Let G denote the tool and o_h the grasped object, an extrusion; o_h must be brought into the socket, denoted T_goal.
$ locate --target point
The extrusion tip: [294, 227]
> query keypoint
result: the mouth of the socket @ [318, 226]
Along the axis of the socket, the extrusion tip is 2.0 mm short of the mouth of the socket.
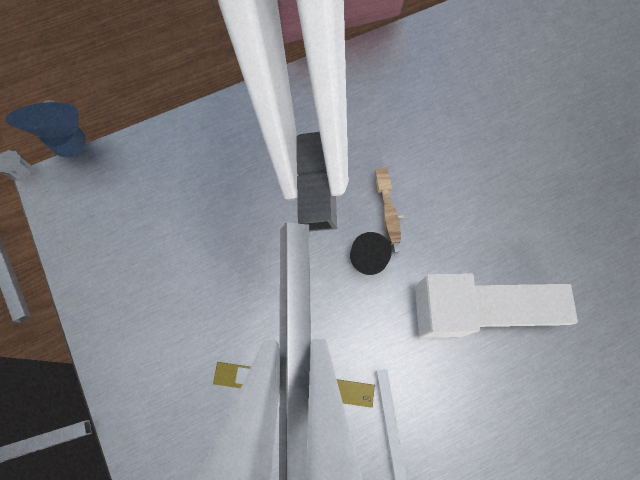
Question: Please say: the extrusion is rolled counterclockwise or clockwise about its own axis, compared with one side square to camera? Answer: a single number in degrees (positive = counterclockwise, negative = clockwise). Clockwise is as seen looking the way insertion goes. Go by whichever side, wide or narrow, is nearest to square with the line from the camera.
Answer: -18
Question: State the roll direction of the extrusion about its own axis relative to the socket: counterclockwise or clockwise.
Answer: clockwise
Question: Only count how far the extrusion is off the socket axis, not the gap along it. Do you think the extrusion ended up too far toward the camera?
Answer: Yes
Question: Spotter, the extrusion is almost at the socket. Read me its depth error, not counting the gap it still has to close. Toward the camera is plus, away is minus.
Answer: +5.3 mm
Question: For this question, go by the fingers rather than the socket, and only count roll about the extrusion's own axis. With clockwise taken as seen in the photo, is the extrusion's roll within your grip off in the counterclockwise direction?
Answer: No
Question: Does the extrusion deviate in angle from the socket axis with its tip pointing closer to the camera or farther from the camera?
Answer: farther
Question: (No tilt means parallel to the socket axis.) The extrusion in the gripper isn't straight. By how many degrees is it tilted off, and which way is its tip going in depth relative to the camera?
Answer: 2°, tip away from the camera
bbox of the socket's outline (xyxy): [303, 221, 332, 230]
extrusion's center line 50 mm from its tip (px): [295, 350]
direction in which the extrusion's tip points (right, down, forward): [-0.02, -0.96, 0.29]
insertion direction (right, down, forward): [-0.03, -0.96, 0.26]
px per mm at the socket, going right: 2.3
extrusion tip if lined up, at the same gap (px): [318, 230]
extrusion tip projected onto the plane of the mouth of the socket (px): [294, 222]
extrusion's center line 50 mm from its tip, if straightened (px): [296, 350]
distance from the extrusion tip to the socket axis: 11.3 mm
